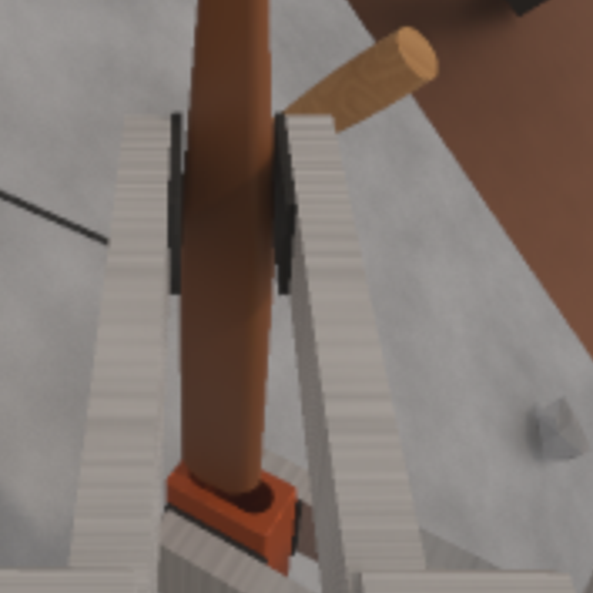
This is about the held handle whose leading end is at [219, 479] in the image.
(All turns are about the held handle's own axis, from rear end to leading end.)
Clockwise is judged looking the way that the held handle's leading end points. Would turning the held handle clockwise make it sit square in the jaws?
No

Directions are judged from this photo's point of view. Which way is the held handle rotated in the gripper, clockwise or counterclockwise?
Clockwise

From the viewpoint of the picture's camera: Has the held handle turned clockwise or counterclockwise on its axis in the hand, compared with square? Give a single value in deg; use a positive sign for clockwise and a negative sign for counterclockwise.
28
